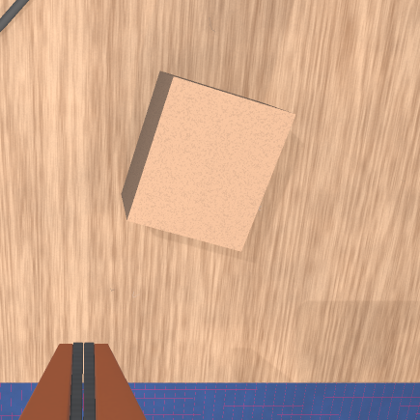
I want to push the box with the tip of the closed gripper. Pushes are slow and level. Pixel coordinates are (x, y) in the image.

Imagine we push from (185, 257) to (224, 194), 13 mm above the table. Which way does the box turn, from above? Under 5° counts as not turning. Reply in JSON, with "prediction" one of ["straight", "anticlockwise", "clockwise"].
{"prediction": "anticlockwise"}
